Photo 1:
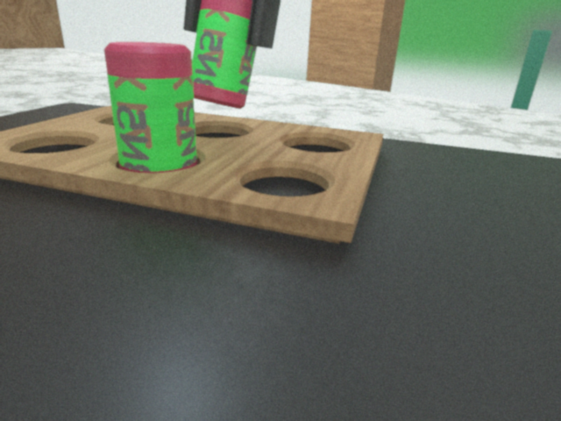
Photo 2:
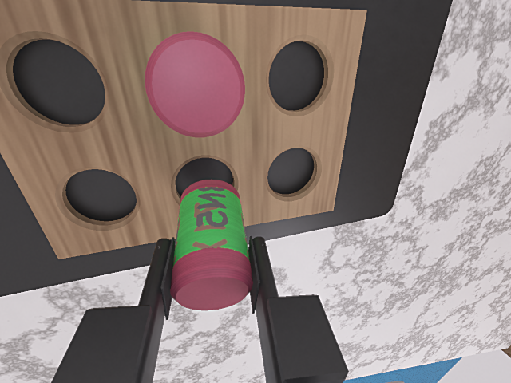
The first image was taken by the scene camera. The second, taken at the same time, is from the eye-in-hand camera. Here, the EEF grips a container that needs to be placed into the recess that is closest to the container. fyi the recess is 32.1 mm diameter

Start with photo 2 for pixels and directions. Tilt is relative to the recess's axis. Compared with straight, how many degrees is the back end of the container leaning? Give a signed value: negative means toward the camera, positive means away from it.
+14°

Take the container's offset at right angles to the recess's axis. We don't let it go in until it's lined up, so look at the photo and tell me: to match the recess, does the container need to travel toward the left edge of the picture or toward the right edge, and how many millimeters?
Toward the left edge, 1.2 mm

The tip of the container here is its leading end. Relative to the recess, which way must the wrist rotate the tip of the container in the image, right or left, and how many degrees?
Left, 7 degrees

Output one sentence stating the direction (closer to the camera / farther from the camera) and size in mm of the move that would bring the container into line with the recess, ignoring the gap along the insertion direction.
Move it 1.4 mm closer to the camera.

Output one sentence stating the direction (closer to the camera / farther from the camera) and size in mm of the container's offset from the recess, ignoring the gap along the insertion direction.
The container is 1.4 mm farther from the camera.

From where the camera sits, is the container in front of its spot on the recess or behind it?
behind
